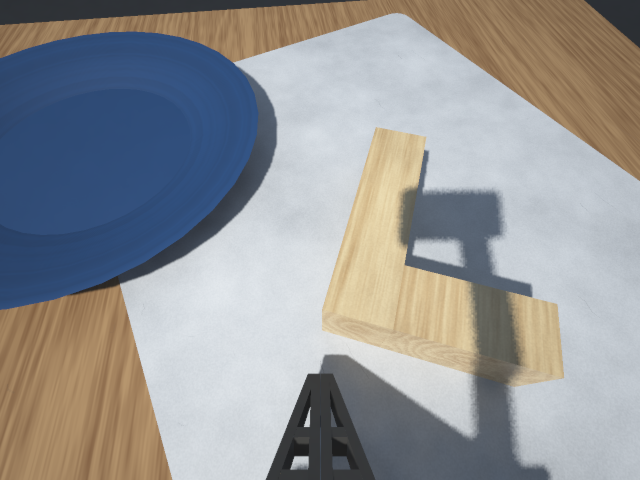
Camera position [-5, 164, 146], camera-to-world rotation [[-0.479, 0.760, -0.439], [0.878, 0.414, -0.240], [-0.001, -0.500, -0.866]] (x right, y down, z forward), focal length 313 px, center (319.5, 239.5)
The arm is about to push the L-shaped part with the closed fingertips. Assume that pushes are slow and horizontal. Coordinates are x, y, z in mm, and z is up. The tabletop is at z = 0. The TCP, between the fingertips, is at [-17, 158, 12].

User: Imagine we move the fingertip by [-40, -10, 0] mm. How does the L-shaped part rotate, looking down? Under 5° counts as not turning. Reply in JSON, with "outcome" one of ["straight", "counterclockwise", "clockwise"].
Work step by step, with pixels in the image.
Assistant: The push goes from [320, 380] to [343, 285].
In the image, it goes mostly up.
The center of mass is at [403, 259].
The push's line passes left of the center of mass.
Pushing up, left of the center of mass, turns it clockwise.
Answer: {"outcome": "clockwise"}

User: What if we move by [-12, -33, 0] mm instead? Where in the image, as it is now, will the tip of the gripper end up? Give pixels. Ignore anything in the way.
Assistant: [266, 314]
